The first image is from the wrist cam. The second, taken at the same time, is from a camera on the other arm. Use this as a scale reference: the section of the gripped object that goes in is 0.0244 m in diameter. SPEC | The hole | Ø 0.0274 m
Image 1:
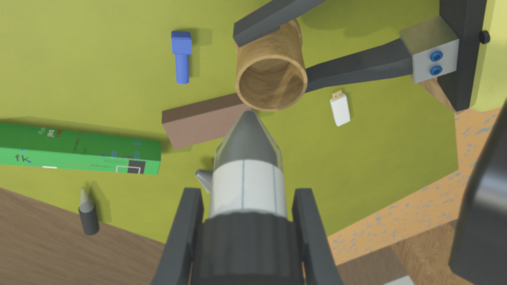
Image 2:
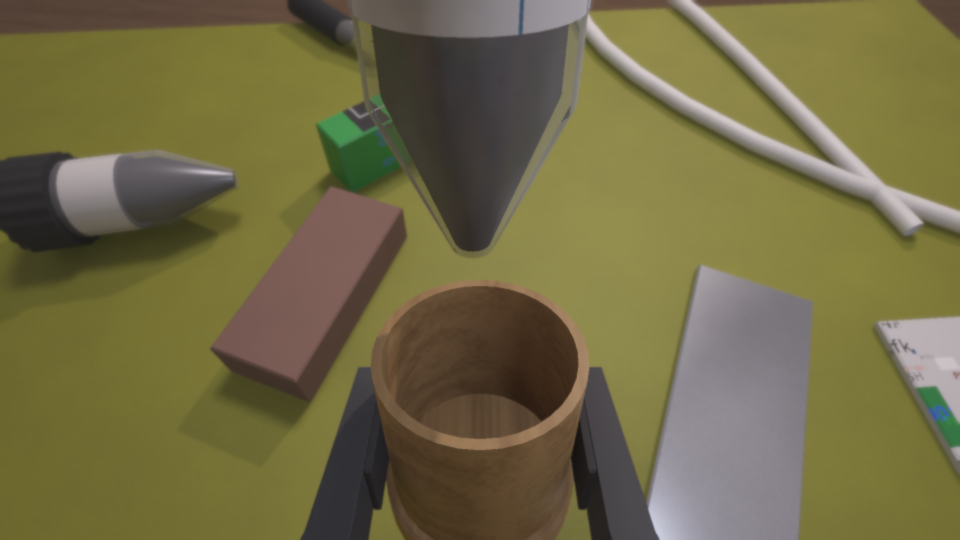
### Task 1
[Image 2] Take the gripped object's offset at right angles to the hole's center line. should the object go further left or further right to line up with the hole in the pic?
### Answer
further right
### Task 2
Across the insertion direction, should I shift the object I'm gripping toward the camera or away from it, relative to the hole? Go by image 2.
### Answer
I should shift it toward the camera.
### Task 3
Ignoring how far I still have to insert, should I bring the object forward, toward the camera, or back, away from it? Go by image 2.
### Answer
I should bring it forward.
